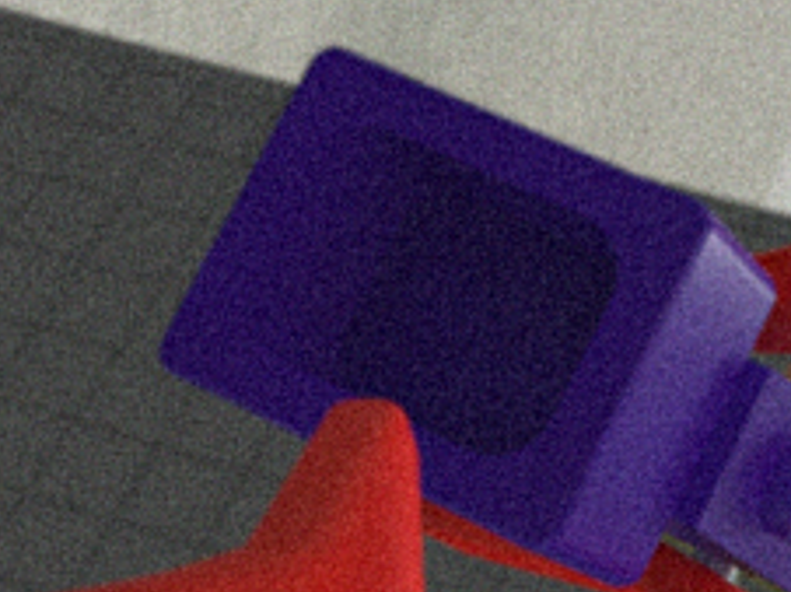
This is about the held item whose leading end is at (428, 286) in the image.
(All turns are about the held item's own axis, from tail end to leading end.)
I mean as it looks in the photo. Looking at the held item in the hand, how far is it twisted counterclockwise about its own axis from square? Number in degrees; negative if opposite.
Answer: -10
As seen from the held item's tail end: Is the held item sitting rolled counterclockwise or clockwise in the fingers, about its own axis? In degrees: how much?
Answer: Counterclockwise, 10 deg
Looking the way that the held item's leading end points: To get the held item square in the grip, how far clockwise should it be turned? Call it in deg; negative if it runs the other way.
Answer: 10
